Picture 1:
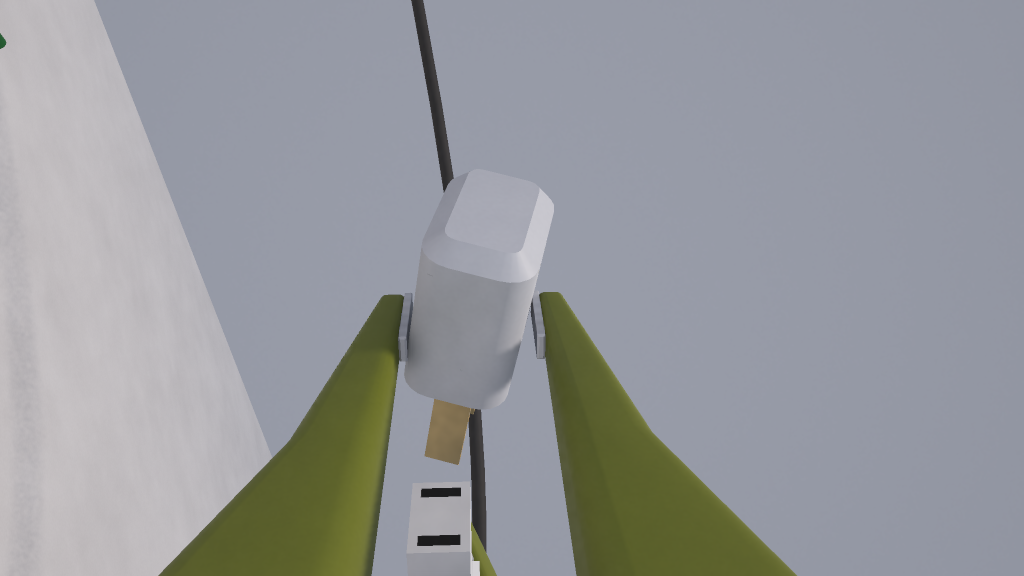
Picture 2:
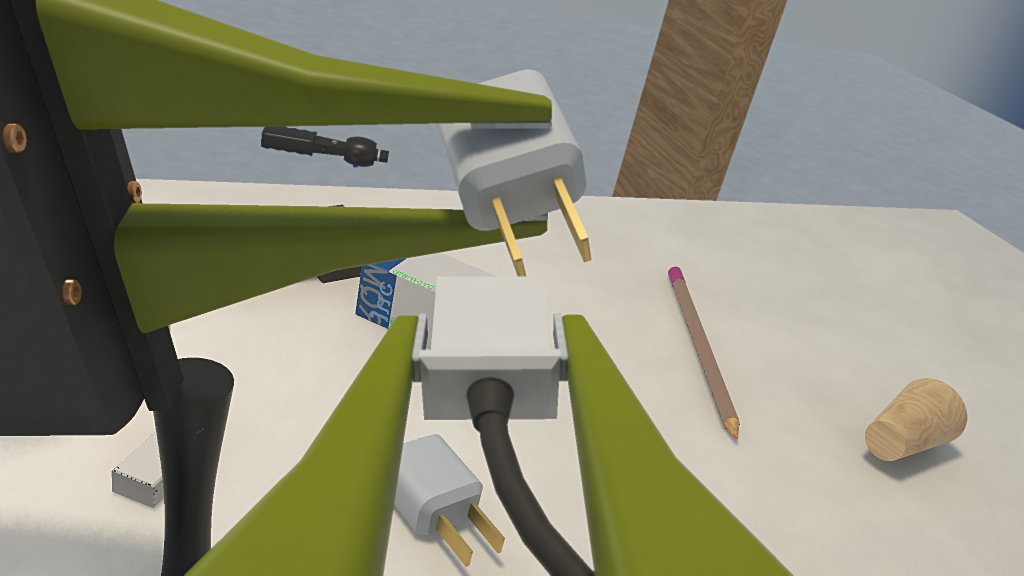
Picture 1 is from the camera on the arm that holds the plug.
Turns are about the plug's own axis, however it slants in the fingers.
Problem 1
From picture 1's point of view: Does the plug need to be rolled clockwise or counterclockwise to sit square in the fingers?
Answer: Counterclockwise
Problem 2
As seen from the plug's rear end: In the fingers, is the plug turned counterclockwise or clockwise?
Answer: Clockwise
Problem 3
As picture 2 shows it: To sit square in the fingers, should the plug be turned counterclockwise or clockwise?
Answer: Clockwise
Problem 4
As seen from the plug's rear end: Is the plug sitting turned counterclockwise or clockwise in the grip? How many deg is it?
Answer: Clockwise, 13°
